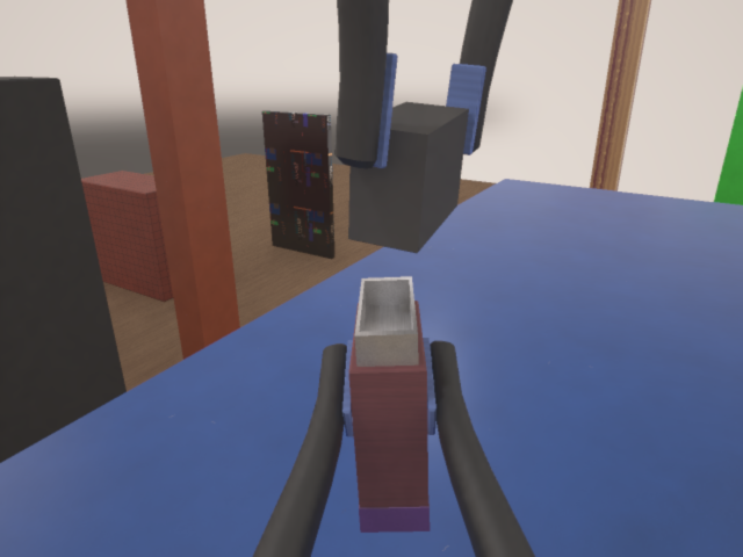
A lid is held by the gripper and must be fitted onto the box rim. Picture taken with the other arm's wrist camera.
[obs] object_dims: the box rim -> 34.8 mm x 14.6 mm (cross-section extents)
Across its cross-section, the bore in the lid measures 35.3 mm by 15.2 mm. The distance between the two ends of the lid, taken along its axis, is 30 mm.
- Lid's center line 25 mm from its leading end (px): (414, 133)
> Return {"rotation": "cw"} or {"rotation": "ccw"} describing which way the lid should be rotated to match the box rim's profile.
{"rotation": "ccw"}
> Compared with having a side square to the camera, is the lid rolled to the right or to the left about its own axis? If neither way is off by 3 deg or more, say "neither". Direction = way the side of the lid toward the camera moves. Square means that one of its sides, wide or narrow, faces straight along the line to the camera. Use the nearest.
Left
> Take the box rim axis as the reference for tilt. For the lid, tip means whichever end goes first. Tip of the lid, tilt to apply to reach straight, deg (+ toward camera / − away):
5°
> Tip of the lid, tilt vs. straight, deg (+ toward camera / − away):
-5°
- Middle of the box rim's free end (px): (386, 302)
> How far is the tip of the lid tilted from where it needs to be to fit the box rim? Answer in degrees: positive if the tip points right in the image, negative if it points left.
-5°
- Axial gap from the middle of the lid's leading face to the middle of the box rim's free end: 15.6 mm
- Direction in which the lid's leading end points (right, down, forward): [-0.04, 0.89, 0.46]
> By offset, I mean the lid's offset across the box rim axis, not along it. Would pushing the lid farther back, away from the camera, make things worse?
Yes
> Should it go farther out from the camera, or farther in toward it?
Farther in toward the camera, 20.8 mm.
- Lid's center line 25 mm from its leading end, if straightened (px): (405, 132)
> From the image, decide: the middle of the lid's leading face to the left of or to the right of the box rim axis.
Right
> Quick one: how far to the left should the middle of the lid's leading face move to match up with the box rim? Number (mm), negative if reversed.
6.5
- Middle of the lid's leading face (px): (407, 221)
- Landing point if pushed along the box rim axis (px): (408, 272)
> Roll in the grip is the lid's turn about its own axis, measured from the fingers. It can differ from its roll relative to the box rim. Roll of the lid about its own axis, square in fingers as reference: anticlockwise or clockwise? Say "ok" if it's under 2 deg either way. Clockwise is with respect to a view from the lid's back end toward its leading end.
Anticlockwise
